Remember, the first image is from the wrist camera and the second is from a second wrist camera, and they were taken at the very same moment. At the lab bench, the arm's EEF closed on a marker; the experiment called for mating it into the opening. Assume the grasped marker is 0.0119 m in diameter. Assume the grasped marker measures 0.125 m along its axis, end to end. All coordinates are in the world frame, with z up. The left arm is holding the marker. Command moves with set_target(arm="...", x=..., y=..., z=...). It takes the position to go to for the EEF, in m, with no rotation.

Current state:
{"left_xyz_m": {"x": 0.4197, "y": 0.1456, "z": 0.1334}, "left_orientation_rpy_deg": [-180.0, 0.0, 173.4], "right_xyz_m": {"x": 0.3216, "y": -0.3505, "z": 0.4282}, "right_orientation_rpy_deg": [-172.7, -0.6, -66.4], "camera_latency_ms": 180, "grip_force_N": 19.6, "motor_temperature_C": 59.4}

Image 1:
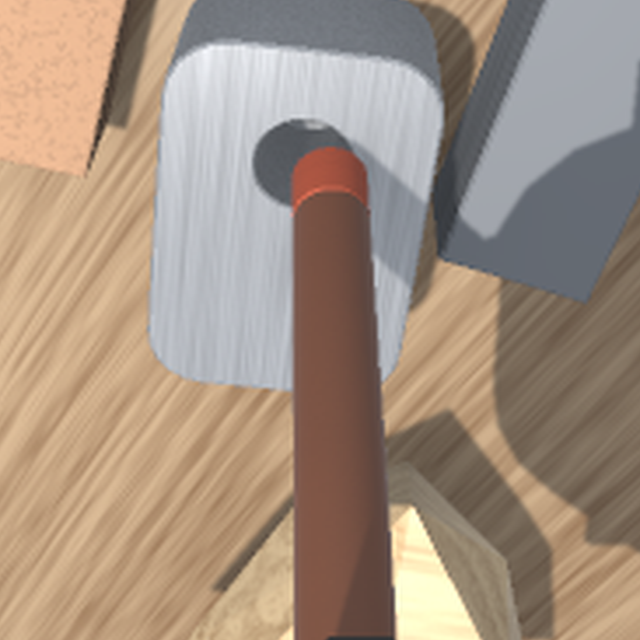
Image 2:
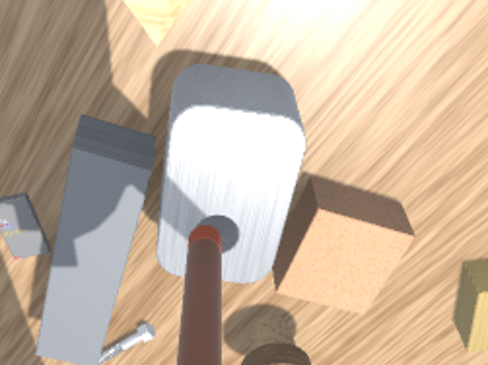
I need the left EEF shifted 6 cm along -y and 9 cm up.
set_target(arm="left", x=0.4197, y=0.0856, z=0.2234)
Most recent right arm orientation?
[-172.7, -0.6, -66.4]
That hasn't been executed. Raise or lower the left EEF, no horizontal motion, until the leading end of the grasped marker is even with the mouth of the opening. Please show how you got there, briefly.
Now at {"x": 0.4197, "y": 0.1456, "z": 0.1334}
Move by {"x": 0.0000, "y": 0.0000, "z": -0.0029}
x: 0.4197 + 0.0000 = 0.4197
y: 0.1456 + 0.0000 = 0.1456
z: 0.1334 - 0.0029 = 0.1305
So: set_target(arm="left", x=0.4197, y=0.1456, z=0.1305)
